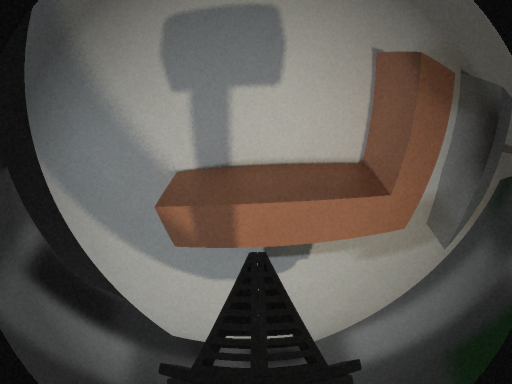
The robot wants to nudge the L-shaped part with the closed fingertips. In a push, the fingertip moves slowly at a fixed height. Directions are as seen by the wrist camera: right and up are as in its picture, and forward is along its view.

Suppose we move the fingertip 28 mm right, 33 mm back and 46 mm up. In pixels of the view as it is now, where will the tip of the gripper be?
(324, 181)

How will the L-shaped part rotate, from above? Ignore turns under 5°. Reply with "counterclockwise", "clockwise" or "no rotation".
no rotation
